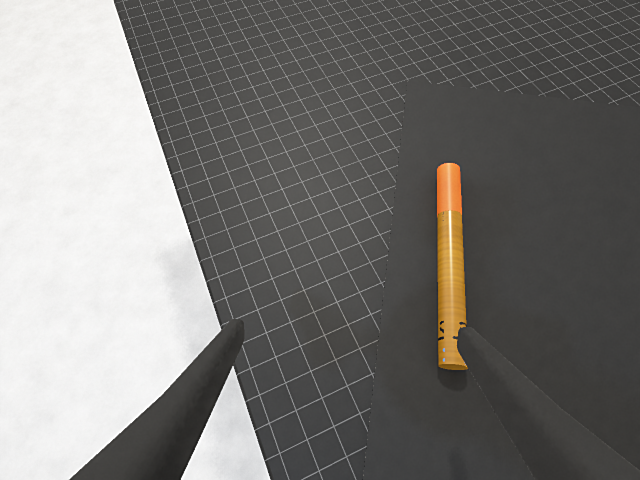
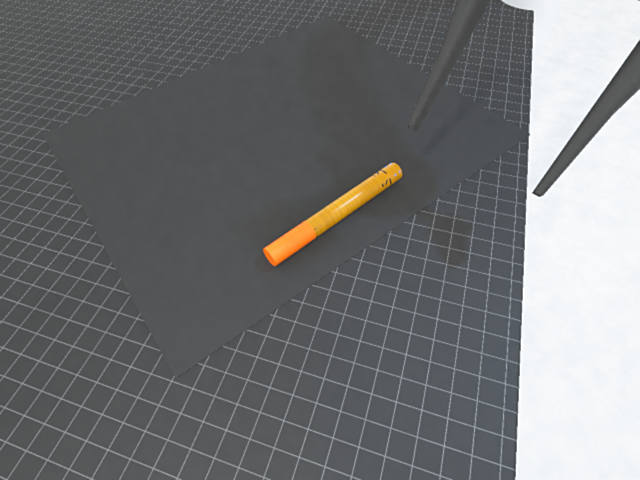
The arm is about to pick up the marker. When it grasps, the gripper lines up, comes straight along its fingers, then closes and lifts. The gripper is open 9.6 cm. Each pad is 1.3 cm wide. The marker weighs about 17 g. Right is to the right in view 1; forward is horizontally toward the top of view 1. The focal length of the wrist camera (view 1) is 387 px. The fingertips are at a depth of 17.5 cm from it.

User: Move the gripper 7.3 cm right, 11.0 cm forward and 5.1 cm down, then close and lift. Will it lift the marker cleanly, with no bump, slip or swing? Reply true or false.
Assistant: true

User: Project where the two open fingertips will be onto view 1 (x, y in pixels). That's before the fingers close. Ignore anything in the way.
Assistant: (376, 193) and (514, 196)

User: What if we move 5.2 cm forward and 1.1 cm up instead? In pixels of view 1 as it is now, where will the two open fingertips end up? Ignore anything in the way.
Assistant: (249, 219) and (446, 225)

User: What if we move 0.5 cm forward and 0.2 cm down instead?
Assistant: (245, 322) and (454, 329)

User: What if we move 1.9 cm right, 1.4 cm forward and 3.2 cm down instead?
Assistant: (292, 319) and (470, 326)

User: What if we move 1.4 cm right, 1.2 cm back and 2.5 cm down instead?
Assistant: (279, 366) and (474, 374)
